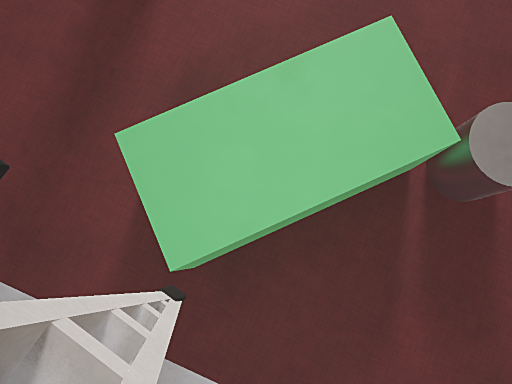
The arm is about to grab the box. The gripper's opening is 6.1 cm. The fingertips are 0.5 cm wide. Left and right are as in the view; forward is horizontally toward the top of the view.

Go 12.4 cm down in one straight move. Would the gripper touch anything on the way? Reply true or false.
false
